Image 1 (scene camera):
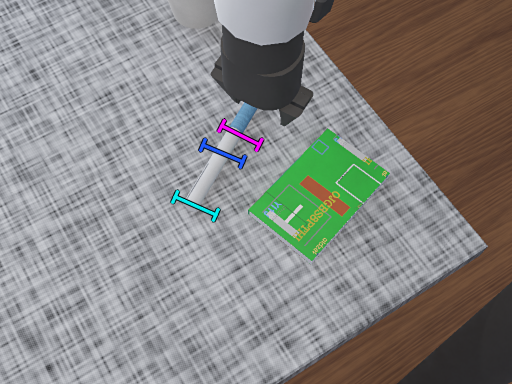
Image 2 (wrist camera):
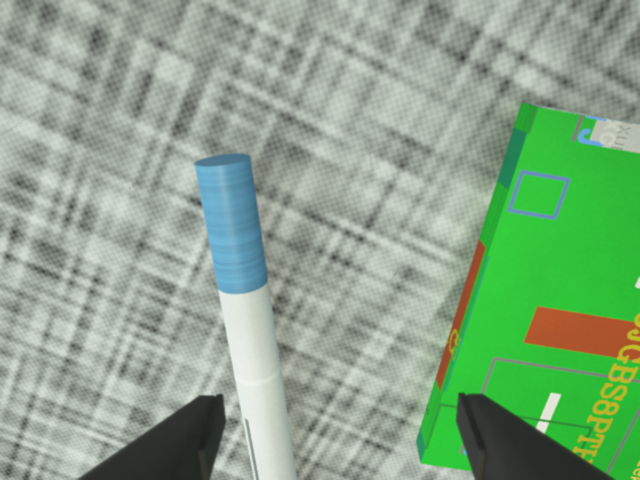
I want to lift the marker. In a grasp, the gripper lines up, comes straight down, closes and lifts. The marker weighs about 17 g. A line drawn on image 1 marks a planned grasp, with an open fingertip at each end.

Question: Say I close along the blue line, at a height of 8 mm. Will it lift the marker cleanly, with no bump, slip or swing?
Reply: Yes.
